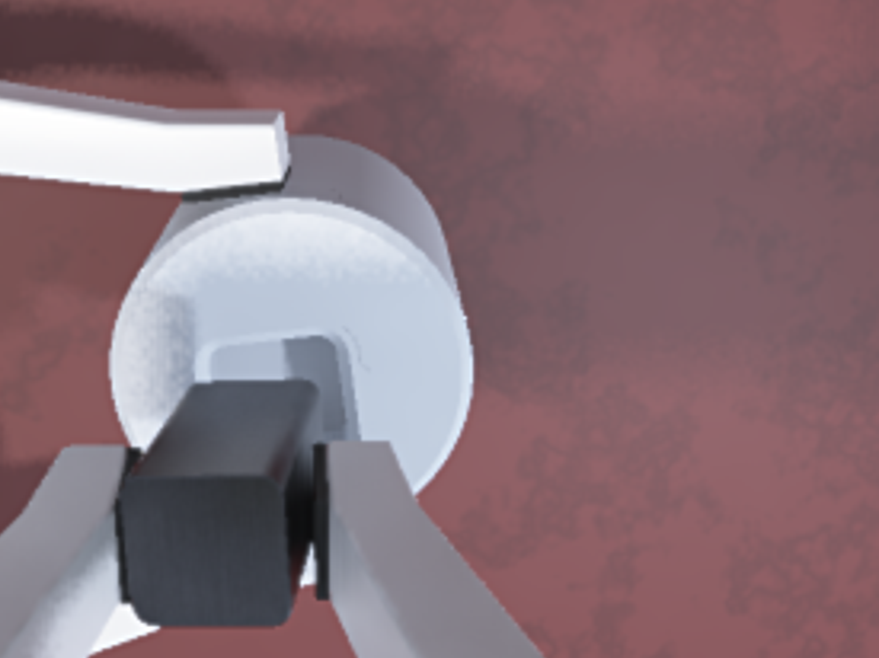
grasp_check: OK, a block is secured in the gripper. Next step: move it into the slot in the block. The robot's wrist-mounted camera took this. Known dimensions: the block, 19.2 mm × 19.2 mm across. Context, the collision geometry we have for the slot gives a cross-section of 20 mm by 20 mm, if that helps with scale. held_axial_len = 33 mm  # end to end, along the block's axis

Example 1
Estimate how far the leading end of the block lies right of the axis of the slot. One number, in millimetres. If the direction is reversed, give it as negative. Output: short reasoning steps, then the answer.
Leading end at (256, 444), slot at (278, 405)
Gap along the axis ≈ 17.4 mm
Pushed straight in, it lands at (265, 397)
Its miss has a component of 13.6 px left
Scale that way ≈ 6.5 px/mm
Offset = 13.6 / 6.5 = 2.1 mm
=> -2.1
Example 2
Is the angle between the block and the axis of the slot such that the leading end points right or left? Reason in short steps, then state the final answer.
Leading end at (256, 444)
30 mm back along its center line: (211, 541)
If it were straight, that would be at (237, 549)
The difference has a component of 27.1 px left
At about 8.51 px/mm, that's 27.1 / 8.51 = 3.2 mm
Its tail end leans asin(3.2 / 30) = 6° that way, so its leading end points right
=> right
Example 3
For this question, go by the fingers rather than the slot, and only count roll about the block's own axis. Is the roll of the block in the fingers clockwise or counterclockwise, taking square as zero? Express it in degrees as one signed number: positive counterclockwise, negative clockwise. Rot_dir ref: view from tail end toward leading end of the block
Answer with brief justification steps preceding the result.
Across its leading end, its midline runs from (190, 445) to (324, 443)
Square in the fingers, that would run from (189, 441) to (324, 446)
So it's rolled about 4° counterclockwise
=> 4
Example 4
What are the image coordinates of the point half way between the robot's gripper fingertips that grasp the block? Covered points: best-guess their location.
(229, 491)
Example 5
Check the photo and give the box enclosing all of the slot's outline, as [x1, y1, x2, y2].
[203, 337, 350, 471]
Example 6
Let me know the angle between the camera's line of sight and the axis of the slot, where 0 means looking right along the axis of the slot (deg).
23°
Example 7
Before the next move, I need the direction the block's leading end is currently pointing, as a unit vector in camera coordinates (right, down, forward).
[0.11, -0.25, 0.96]
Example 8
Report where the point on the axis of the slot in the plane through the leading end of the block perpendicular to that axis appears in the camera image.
(270, 453)
